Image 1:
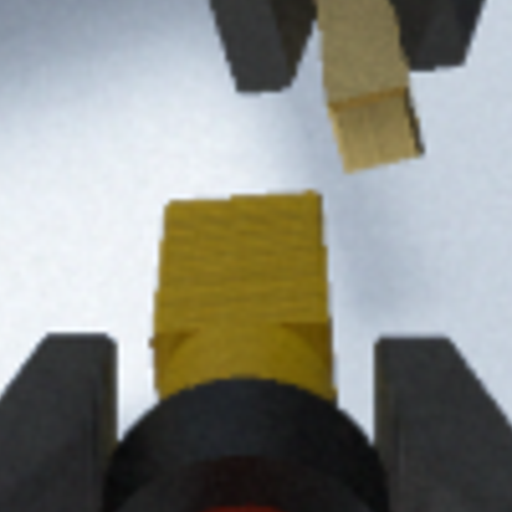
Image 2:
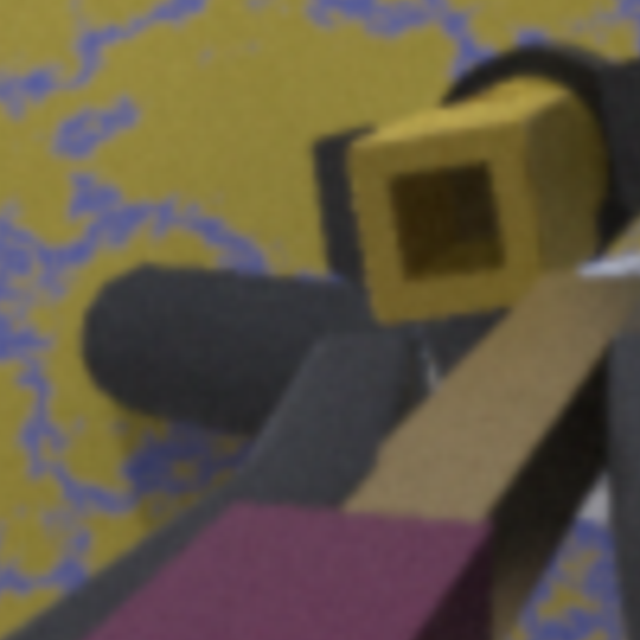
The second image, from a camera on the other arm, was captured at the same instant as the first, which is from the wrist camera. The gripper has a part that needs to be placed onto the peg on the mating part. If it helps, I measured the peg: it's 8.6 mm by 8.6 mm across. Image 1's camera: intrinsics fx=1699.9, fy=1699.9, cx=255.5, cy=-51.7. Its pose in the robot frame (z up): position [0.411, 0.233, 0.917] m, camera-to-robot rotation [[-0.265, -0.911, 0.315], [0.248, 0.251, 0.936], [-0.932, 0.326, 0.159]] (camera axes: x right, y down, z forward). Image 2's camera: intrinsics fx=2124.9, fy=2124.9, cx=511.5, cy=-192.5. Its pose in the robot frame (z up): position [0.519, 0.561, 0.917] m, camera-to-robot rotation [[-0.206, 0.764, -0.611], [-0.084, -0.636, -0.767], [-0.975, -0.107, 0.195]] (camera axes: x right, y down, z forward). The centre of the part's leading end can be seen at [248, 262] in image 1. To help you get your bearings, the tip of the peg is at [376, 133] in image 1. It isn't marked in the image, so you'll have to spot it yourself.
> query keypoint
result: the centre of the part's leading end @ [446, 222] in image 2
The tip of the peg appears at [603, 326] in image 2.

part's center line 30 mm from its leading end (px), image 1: [246, 455]
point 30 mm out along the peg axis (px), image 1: [400, 302]
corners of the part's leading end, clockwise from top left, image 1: [161, 199], [322, 187], [332, 324], [177, 334]
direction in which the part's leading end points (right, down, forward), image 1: [0.00, -0.36, 0.93]
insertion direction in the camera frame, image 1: [0.00, -0.38, 0.92]
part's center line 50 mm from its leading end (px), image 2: [561, 144]
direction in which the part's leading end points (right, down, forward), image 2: [-0.22, -0.02, -0.98]
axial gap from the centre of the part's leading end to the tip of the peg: 8.6 mm
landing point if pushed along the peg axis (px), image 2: [420, 242]
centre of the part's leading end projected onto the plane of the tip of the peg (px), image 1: [248, 216]
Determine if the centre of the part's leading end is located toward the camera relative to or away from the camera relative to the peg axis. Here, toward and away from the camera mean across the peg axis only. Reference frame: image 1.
away
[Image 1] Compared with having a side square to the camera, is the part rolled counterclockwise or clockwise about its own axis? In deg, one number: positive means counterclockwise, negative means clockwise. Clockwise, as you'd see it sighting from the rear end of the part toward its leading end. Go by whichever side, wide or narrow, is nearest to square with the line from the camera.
5
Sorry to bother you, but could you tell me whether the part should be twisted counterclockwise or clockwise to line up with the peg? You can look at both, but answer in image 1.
Counterclockwise
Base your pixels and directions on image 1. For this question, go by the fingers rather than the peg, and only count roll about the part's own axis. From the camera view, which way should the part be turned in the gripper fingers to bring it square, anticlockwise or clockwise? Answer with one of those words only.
clockwise
